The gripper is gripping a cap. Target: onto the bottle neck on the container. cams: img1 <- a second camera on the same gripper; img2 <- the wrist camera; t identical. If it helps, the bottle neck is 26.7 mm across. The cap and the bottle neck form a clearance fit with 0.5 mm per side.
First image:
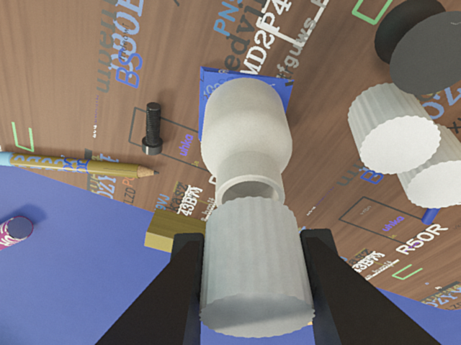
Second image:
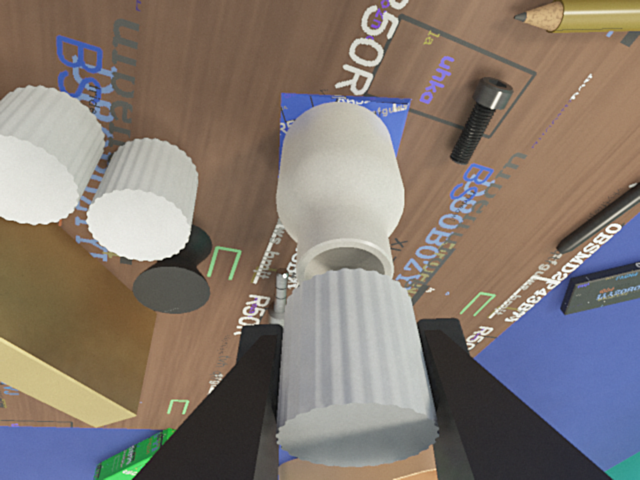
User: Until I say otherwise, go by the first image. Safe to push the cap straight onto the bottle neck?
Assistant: Yes. It's lined up and straight, so push it straight on.

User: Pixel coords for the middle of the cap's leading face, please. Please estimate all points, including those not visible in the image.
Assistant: (251, 226)

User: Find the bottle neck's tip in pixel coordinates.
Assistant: (250, 201)

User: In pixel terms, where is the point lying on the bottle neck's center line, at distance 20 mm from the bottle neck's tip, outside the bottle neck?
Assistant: (253, 246)

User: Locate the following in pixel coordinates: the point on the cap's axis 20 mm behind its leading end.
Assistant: (254, 280)

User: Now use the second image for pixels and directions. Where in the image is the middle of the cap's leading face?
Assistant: (347, 311)

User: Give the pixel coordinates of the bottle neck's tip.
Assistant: (344, 275)

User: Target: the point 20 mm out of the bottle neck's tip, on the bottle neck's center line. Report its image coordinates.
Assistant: (348, 338)

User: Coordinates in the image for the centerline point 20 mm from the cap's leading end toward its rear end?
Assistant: (353, 386)

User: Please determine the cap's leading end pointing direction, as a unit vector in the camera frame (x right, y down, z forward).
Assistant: [-0.01, -0.68, 0.73]

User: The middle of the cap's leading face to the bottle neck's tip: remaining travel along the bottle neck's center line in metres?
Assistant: 0.012 m

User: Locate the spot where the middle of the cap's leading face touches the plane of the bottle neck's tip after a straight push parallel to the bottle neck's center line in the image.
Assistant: (345, 275)

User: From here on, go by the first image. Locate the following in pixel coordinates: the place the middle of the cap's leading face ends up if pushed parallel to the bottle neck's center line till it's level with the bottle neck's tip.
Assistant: (249, 201)
